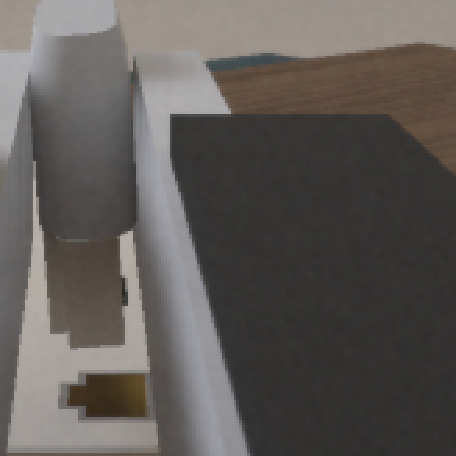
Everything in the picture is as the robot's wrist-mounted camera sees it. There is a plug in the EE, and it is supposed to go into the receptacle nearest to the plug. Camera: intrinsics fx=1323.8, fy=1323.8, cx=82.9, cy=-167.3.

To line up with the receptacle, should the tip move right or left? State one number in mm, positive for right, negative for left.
+2.4
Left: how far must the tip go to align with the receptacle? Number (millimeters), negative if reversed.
-2.4
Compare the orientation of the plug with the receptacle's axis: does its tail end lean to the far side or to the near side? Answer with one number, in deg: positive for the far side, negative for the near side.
-12
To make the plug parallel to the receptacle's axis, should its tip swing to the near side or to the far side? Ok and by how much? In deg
Near side, 12°
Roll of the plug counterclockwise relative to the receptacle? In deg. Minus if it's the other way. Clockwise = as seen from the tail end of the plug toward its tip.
0
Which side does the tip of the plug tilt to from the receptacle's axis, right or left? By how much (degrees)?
Right, 4°
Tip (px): [96, 320]
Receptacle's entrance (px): [116, 395]
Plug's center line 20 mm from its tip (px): [85, 166]
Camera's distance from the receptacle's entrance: 17.2 cm
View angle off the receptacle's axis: 67°
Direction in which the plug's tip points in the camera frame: [0.07, 0.98, 0.20]
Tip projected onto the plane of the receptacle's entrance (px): [96, 392]
